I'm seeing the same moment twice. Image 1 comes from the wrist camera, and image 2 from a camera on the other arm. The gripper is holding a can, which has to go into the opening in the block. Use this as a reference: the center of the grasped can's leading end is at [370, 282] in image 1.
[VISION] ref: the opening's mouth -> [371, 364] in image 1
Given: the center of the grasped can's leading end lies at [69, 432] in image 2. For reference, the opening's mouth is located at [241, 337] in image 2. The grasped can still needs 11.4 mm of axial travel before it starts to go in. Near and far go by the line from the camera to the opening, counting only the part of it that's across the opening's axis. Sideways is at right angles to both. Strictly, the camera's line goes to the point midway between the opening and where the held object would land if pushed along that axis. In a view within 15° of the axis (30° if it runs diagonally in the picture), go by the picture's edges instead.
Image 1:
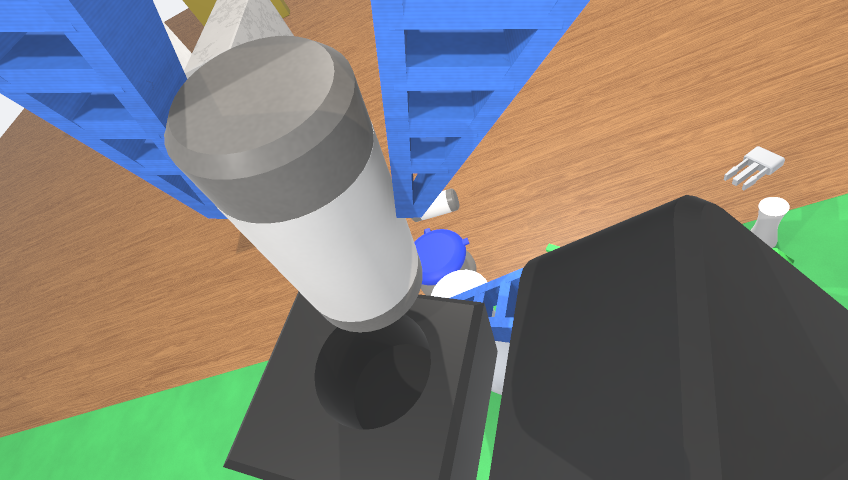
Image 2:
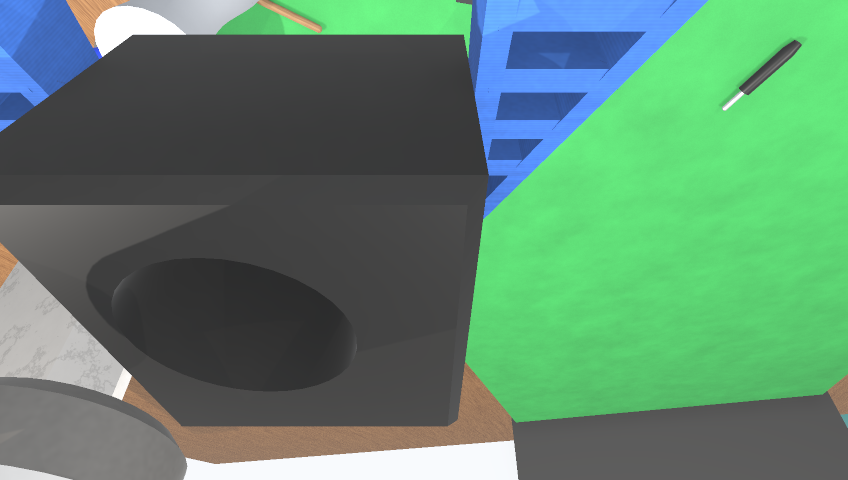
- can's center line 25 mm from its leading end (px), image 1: [333, 223]
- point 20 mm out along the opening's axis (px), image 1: [338, 333]
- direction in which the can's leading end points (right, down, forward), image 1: [0.16, 0.50, 0.85]
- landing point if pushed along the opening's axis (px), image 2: [120, 343]
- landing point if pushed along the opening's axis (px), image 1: [385, 303]

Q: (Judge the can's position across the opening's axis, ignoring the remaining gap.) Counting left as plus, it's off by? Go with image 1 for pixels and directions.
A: -2.6 mm

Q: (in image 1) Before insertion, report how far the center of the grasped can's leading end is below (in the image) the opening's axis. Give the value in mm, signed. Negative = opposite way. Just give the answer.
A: -15.9

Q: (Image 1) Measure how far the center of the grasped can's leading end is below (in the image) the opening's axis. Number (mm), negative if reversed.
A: -15.9

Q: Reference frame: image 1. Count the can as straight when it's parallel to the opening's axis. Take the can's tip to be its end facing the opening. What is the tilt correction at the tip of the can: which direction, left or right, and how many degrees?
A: Right, 4°

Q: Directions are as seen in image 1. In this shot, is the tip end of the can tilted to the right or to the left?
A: It's tilted to the left.

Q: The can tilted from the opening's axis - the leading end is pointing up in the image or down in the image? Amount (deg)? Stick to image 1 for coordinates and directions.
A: 2° up
